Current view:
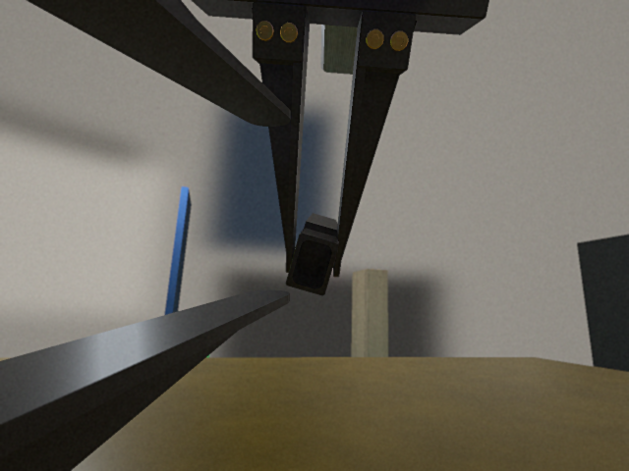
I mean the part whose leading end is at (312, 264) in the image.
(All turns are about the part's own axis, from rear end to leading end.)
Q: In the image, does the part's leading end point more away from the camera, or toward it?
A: Toward

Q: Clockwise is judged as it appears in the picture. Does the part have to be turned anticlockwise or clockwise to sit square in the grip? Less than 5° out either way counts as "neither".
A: Anticlockwise

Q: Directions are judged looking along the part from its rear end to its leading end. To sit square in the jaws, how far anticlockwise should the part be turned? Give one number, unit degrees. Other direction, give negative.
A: -11

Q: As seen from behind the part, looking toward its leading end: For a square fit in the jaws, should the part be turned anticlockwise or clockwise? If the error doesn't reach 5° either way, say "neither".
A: Clockwise
